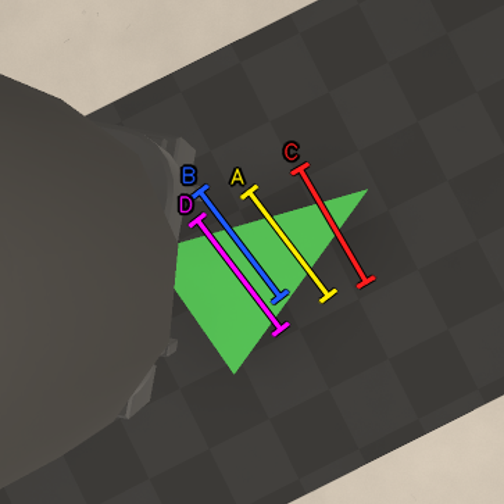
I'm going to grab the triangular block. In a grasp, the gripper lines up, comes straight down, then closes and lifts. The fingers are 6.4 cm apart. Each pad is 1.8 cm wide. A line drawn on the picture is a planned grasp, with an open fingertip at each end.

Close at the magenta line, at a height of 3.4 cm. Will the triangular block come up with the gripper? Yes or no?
Yes
